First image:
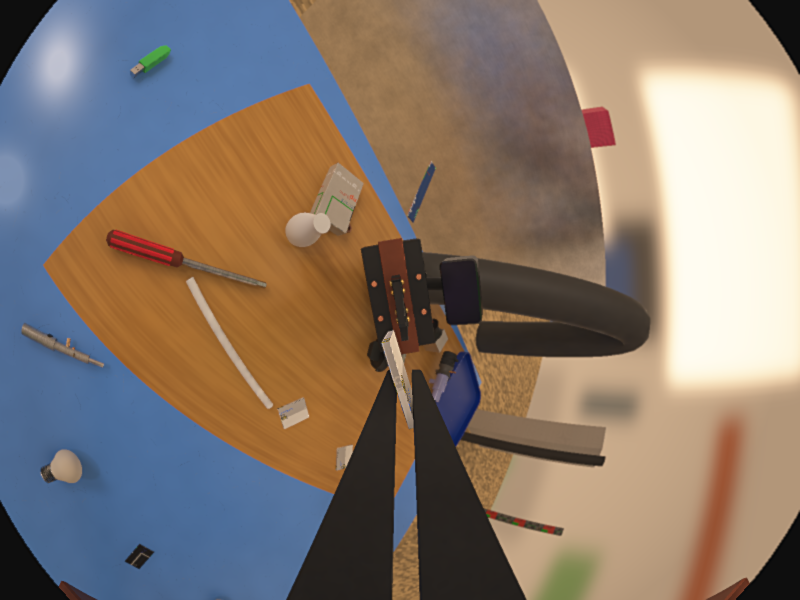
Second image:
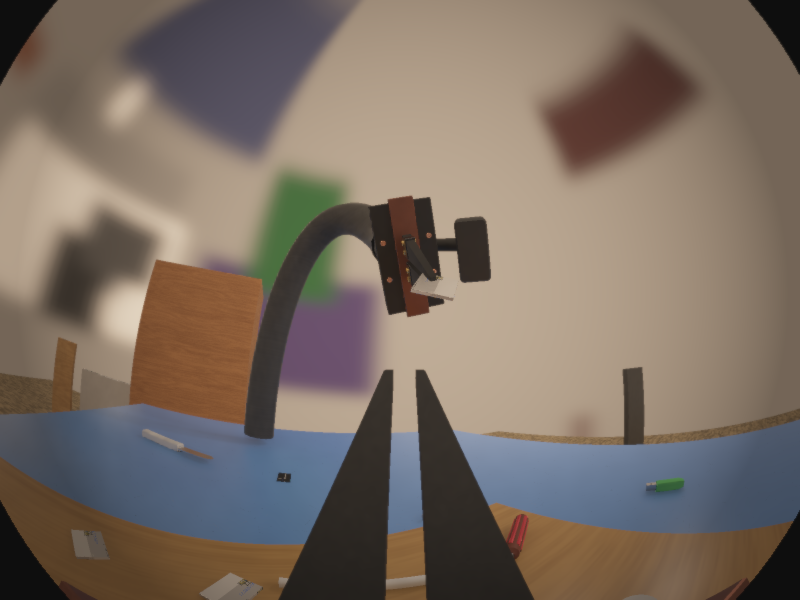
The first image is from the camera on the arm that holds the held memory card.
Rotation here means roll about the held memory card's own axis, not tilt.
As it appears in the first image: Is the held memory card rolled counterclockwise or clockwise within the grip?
counterclockwise
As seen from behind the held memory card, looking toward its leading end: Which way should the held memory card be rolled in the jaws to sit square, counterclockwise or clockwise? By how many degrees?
clockwise, 16°
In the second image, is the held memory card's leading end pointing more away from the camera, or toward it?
toward
